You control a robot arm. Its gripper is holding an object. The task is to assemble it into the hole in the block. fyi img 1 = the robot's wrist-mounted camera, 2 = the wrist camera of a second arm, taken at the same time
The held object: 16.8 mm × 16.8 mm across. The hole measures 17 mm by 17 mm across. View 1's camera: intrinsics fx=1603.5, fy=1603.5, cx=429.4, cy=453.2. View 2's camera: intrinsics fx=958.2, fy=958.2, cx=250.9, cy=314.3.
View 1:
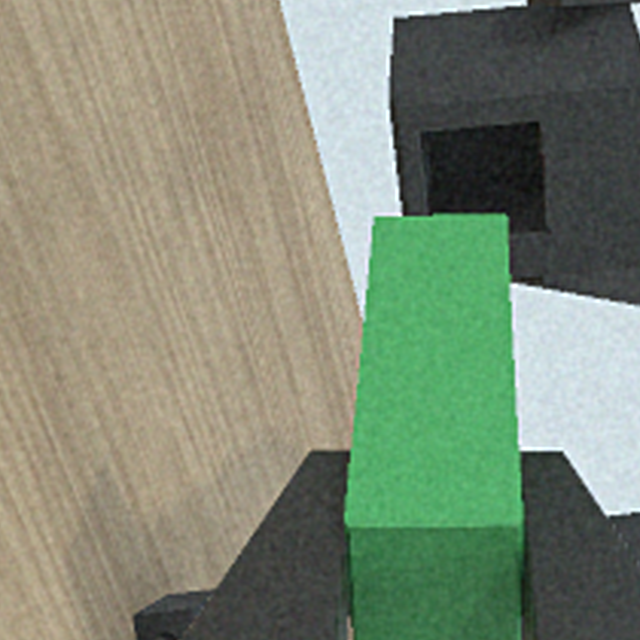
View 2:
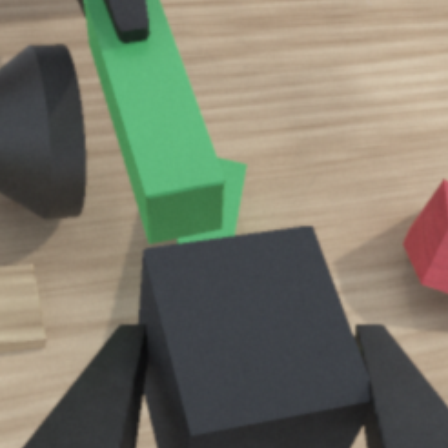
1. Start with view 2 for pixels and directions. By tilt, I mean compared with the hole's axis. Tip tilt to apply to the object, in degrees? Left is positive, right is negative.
+2°
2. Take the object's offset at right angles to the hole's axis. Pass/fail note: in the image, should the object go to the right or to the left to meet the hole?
To the right
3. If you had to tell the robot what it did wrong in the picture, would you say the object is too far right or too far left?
I'd say it's too far left.
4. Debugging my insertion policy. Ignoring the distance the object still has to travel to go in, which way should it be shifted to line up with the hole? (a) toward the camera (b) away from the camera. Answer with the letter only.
a
